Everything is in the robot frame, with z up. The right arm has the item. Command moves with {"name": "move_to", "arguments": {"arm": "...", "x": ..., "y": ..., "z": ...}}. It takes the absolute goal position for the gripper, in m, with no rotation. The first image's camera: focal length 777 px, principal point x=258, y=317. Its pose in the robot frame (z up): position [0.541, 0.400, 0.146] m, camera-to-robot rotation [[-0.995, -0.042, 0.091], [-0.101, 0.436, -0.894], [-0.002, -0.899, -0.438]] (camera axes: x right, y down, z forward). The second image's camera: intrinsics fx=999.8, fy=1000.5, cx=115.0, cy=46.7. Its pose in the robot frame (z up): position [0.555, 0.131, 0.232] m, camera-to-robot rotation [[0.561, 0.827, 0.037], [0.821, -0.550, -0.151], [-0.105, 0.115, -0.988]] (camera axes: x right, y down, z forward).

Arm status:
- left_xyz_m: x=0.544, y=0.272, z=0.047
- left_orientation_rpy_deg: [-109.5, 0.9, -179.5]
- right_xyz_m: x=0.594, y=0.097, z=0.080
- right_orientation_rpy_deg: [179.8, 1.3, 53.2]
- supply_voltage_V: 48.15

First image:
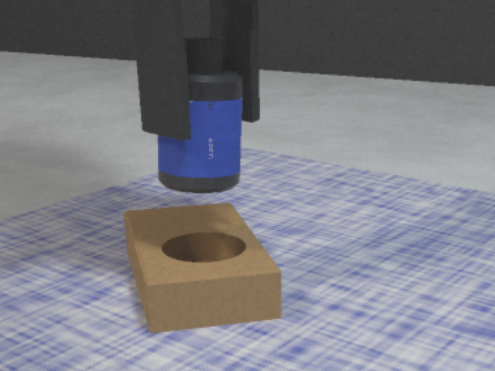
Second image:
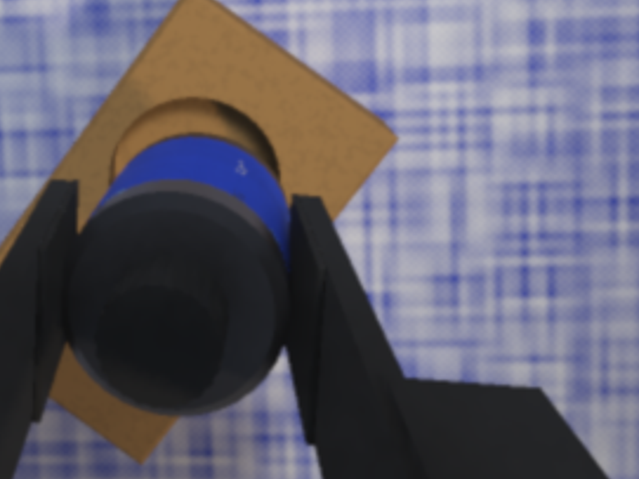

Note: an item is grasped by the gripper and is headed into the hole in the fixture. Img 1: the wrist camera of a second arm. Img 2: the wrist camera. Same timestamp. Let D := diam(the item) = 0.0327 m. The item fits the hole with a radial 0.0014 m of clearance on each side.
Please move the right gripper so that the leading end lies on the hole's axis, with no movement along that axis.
{"name": "move_to", "arguments": {"arm": "right", "x": 0.593, "y": 0.096, "z": 0.080}}
